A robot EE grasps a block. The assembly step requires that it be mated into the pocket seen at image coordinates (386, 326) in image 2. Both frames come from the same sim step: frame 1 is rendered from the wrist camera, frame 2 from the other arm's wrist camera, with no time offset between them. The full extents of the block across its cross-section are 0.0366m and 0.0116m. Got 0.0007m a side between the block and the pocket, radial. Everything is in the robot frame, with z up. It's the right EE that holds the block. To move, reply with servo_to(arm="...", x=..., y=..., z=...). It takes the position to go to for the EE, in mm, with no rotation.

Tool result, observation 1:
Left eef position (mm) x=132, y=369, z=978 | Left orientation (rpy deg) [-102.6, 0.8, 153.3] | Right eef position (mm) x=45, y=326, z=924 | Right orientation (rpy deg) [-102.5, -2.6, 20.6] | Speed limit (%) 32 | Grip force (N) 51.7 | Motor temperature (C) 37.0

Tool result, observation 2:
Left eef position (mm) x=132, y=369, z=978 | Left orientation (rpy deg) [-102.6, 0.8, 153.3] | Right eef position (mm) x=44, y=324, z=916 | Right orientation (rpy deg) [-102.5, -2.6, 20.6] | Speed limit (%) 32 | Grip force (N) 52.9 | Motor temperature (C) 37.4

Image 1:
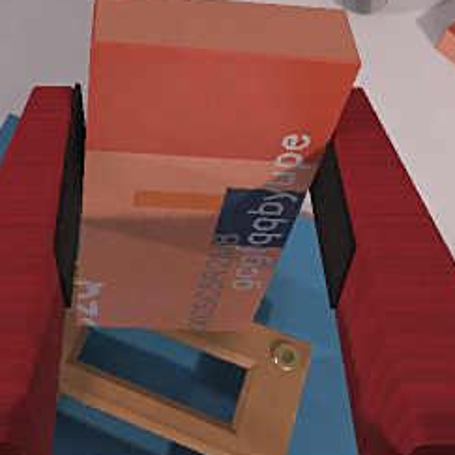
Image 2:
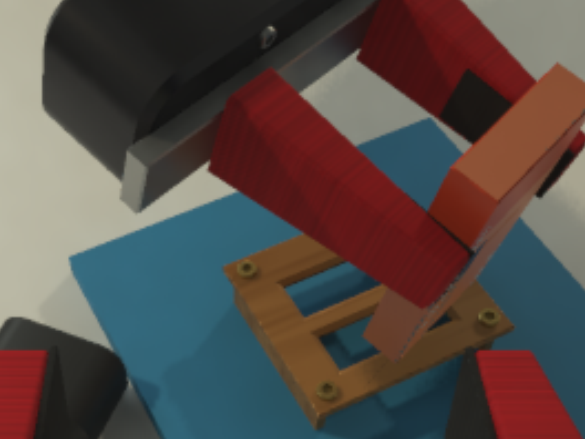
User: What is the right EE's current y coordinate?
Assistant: 324 mm

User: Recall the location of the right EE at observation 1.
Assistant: x=45, y=326, z=924
